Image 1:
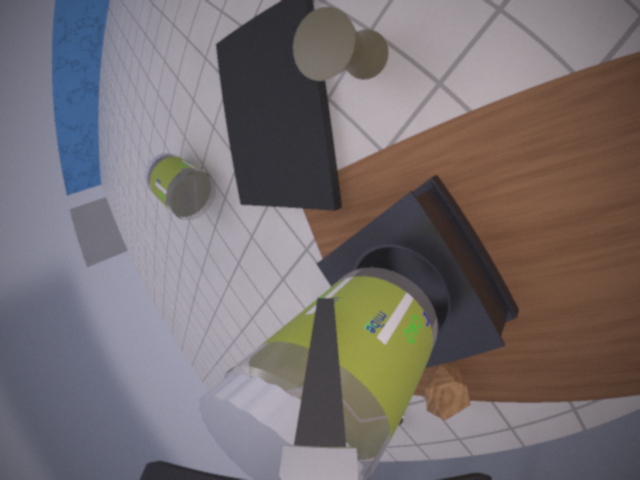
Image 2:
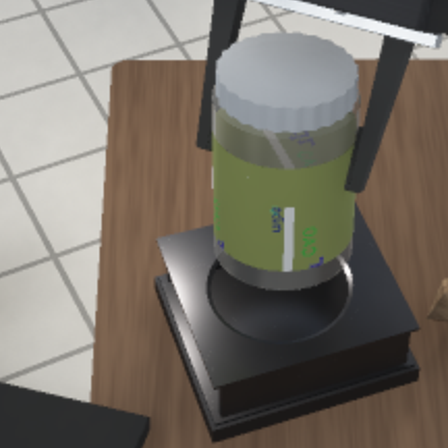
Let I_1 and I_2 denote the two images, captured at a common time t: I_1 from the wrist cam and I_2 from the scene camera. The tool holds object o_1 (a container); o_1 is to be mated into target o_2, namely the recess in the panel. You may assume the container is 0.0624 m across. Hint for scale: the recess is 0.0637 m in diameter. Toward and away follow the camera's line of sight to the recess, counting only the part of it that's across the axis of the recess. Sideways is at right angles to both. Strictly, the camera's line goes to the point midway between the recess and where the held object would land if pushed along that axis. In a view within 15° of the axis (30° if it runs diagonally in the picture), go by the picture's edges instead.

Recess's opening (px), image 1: (397, 297)
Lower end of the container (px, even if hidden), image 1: (381, 320)
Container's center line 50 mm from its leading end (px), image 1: (335, 380)
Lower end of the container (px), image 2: (283, 248)
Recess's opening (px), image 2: (280, 285)
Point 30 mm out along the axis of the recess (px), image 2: (281, 243)
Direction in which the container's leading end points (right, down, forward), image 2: [-0.10, 0.81, 0.58]
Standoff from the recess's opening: 23 mm
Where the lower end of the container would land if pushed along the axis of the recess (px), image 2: (282, 280)
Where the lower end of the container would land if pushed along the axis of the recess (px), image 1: (401, 299)

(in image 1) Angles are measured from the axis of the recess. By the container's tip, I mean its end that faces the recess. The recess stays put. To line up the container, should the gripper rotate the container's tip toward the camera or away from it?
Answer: Rotate the tip 8.0° toward the camera.

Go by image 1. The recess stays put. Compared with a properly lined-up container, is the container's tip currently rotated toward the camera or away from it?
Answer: The tip is rotated 8.0° away from the camera.

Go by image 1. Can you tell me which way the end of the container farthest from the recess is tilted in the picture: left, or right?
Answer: Right

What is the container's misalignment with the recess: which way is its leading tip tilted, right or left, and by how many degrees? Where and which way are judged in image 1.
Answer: Left, 5.8 degrees

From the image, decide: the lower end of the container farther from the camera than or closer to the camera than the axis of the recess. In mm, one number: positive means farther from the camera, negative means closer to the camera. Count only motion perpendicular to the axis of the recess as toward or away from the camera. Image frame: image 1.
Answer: -1

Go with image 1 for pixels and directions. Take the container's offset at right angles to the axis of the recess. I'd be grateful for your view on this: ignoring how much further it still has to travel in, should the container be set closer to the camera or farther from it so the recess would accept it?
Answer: farther
